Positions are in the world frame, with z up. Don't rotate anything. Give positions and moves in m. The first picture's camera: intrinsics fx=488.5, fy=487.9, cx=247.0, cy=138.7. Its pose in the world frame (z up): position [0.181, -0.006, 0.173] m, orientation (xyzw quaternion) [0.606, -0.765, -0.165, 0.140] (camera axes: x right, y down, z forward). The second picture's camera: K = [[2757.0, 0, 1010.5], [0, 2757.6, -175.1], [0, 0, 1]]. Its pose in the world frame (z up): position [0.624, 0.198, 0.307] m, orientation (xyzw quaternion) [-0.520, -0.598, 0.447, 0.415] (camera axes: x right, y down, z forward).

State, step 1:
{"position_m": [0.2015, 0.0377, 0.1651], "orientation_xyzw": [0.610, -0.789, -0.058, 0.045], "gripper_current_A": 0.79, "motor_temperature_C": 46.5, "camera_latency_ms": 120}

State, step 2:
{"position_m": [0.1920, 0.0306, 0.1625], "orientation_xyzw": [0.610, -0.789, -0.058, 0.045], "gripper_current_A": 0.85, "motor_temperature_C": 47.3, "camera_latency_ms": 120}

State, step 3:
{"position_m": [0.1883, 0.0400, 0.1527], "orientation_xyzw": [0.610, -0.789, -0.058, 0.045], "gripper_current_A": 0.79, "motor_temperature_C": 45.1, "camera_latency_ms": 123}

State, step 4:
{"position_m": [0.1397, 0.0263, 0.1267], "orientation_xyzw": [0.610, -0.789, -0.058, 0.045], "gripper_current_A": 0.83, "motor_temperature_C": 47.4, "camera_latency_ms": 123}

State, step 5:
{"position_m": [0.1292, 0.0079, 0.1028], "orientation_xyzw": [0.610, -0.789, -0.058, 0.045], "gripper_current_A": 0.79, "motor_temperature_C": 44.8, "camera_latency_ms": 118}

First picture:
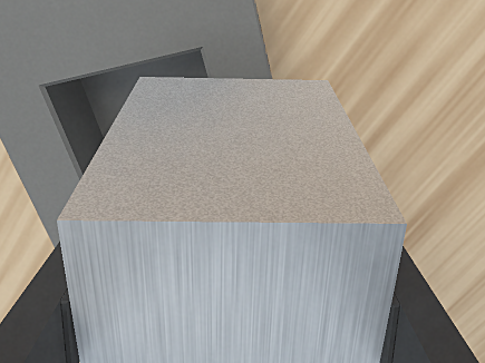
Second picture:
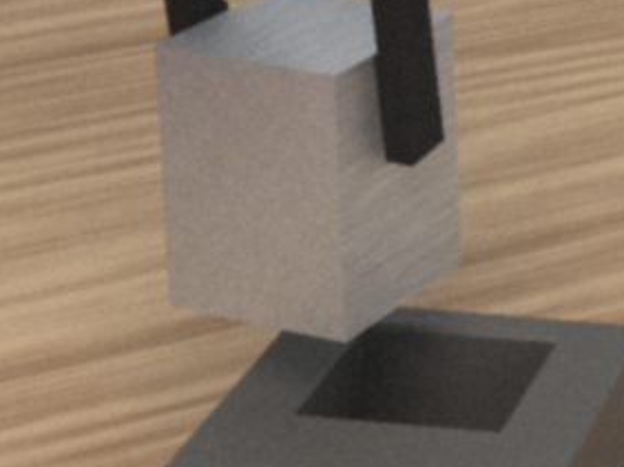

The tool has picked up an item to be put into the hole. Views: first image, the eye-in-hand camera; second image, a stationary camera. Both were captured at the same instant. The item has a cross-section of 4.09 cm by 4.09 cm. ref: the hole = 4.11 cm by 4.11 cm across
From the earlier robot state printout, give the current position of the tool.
[0.1292, 0.0079, 0.1028]
